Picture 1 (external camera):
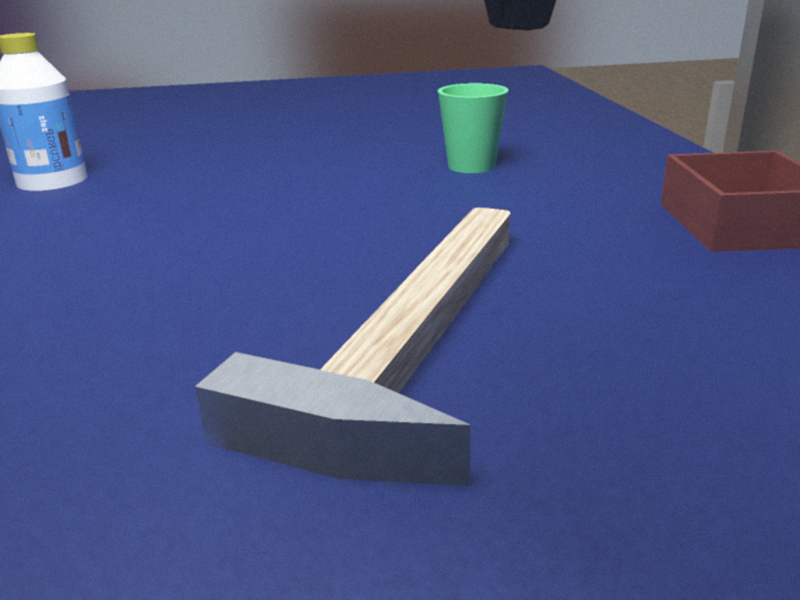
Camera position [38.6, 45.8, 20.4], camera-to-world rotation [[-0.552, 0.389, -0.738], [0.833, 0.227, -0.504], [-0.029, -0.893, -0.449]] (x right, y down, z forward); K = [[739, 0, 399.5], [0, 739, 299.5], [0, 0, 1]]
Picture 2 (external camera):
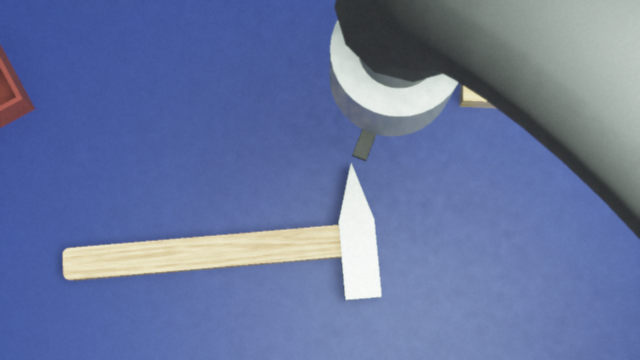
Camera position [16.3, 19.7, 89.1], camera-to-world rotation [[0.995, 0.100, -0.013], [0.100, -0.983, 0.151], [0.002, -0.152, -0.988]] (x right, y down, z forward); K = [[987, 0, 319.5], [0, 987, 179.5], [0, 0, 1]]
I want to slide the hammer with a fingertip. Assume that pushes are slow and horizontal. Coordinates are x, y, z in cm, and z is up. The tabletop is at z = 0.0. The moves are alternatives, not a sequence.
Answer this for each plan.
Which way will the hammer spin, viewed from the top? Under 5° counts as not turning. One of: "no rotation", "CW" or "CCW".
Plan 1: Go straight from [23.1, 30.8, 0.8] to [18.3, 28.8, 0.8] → CCW
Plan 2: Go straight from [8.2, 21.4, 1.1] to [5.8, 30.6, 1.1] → CW
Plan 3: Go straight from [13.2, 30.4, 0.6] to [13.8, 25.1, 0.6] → CCW
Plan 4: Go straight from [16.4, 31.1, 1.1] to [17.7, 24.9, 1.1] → CCW
